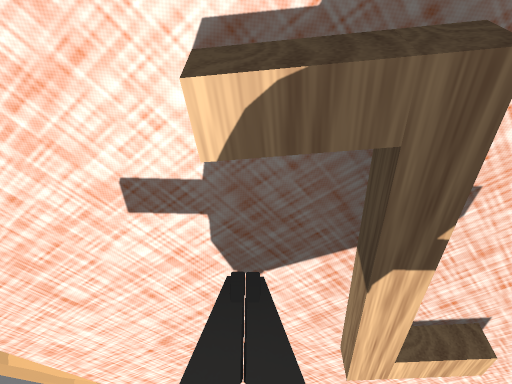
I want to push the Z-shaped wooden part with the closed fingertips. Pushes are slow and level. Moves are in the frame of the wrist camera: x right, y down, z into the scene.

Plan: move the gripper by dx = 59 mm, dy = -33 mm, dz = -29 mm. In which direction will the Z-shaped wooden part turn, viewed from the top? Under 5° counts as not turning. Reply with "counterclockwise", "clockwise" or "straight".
clockwise

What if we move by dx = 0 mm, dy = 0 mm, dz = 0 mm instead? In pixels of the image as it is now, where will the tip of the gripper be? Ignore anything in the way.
[245, 284]

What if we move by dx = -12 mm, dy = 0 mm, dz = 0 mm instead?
[210, 285]

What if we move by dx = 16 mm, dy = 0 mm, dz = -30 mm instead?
[305, 319]
